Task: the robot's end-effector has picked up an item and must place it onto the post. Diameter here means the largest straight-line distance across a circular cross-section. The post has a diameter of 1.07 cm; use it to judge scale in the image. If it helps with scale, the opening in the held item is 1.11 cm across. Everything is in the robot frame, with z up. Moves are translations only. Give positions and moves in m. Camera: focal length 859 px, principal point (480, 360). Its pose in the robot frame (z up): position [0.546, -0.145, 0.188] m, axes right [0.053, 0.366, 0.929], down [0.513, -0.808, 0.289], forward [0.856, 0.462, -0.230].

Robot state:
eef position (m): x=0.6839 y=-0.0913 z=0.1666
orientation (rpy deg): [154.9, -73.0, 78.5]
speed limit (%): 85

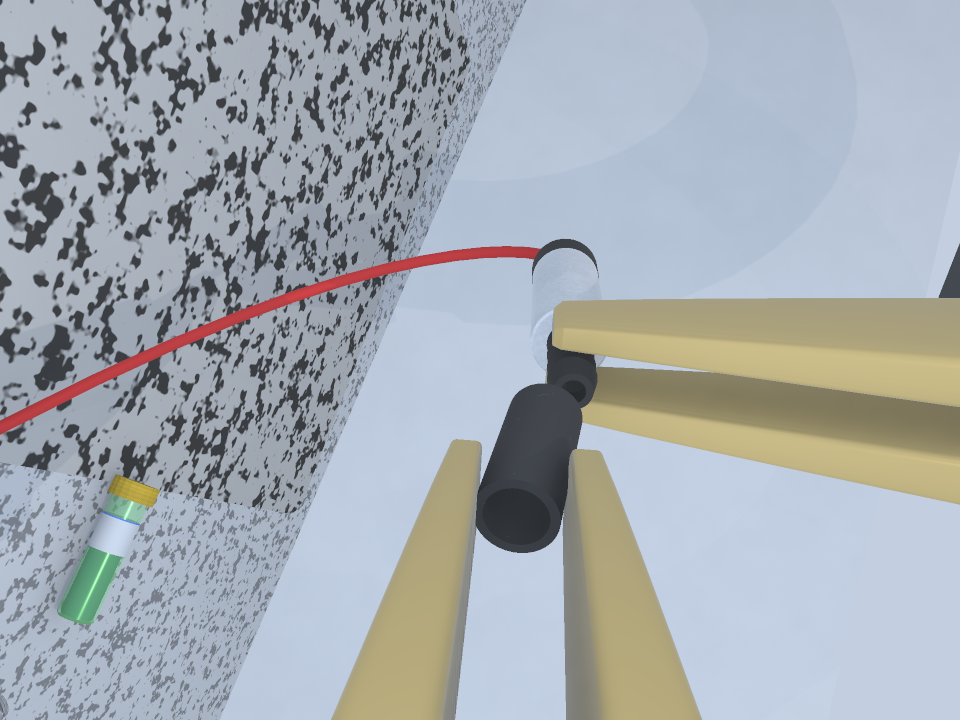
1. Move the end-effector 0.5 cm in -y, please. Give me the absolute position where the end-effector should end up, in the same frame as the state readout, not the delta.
x=0.6839 y=-0.0963 z=0.1666
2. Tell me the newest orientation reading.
[154.9, -73.0, 78.5]
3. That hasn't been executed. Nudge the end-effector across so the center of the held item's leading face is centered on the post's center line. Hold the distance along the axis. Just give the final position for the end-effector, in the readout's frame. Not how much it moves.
x=0.6842 y=-0.0896 z=0.1721
